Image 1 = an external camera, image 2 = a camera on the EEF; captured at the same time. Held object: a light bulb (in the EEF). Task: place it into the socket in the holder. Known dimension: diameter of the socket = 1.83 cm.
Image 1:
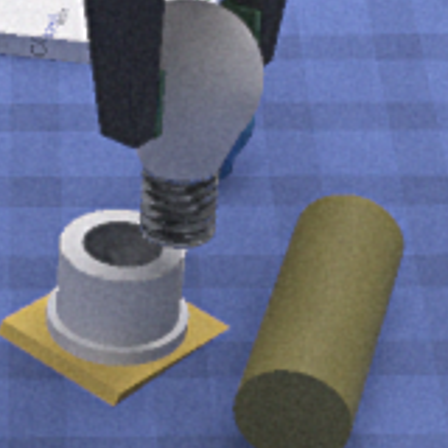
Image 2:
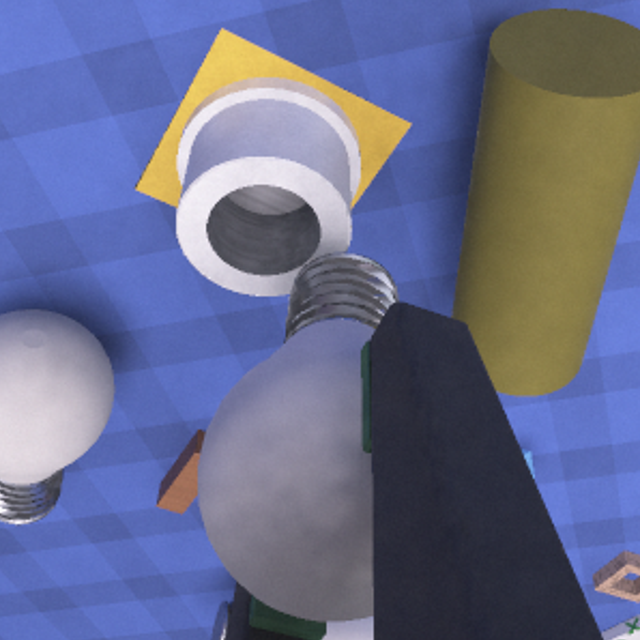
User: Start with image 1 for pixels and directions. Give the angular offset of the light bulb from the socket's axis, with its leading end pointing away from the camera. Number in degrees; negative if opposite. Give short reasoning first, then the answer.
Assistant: Leading end at (177, 231)
50 mm back along its center line: (188, 19)
If it were straight, that would be at (196, 29)
The difference has a component of 9.7 px further from the camera
At about 2.39 px/mm, that's 9.7 / 2.39 = 4.1 mm
Its tail end leans asin(4.1 / 50) = 5° that way, so its leading end points nearer to the camera
Final answer: -5

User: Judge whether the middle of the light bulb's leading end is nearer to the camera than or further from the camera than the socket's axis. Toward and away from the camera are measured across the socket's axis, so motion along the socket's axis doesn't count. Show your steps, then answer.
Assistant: Image 1: leading end at (177, 231), socket at (122, 243)
Image 2: leading end at (344, 293), socket at (263, 231)
Let g be the gap along the axis, d the offset away from image 1's camera, and s the offset to the right in image 1
s ≈ 11.7 mm
In image 1 it looks 3.7 mm out along the axis: 0.83 g + 0.56 d - 0.01 s = 3.7
In image 2 it looks 8.4 mm out along the axis: 0.61 g - 0.76 d - 0.23 s = 8.4
Solving: g = 9.4 mm, d = -7.1 mm
Final answer: Nearer

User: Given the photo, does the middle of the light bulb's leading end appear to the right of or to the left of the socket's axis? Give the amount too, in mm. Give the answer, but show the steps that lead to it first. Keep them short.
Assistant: Leading end at (177, 231), socket at (122, 243)
Gap along the axis ≈ 9.4 mm
Pushed straight in, it lands at (174, 266)
Its miss has a component of 53.0 px to the right
Scale that way ≈ 4.54 px/mm
Offset = 53.0 / 4.54 = 11.7 mm
Final answer: 11.7 mm right

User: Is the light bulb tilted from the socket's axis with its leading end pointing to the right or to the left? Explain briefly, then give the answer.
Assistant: Leading end at (177, 231)
50 mm back along its center line: (188, 19)
If it were straight, that would be at (196, 29)
The difference has a component of 8.5 px to the left
At about 4.86 px/mm, that's 8.5 / 4.86 = 1.7 mm
Its tail end leans asin(1.7 / 50) = 2° that way, so its leading end points to the right
Final answer: Right
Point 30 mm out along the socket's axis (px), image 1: (131, 128)
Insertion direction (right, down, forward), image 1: [-0.08, 0.79, 0.61]
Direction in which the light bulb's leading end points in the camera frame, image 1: [-0.05, 0.84, 0.54]
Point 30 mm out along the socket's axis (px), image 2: (251, 367)
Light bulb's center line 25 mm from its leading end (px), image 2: (337, 407)
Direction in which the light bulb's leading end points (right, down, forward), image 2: [0.03, -0.55, 0.84]
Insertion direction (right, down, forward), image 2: [-0.02, -0.61, 0.80]
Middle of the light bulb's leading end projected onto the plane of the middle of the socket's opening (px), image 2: (343, 255)

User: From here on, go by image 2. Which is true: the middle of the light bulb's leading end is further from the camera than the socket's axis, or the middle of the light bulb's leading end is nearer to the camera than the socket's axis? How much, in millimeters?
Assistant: 4.3 mm further

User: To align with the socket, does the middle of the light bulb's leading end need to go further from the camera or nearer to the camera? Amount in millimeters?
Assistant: 4.3 mm nearer
